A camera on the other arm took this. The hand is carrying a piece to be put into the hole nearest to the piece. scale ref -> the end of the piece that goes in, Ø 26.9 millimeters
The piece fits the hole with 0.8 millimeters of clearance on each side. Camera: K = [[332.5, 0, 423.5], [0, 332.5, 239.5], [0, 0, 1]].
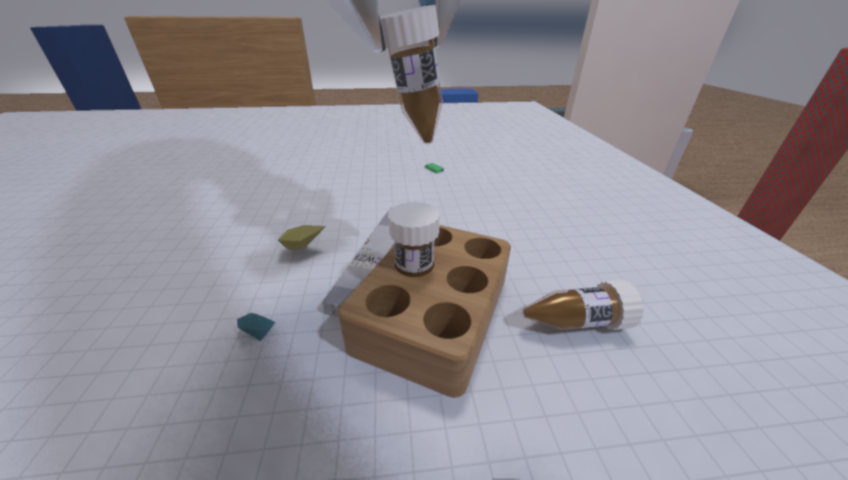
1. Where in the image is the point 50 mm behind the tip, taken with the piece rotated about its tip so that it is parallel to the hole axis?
(429, 60)

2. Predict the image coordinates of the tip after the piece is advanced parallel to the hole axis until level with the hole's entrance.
(427, 235)

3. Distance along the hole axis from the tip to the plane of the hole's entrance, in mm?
76.2 mm

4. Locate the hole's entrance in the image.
(435, 236)

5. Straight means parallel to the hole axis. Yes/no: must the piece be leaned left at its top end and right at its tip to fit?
no

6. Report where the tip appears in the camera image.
(428, 142)

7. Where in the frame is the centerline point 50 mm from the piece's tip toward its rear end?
(414, 62)

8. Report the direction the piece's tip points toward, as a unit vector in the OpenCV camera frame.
[0.18, 0.78, 0.60]

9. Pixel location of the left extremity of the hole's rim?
(417, 235)

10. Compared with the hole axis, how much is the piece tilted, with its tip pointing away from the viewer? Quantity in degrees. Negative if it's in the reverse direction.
4

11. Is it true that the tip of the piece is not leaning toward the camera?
Yes
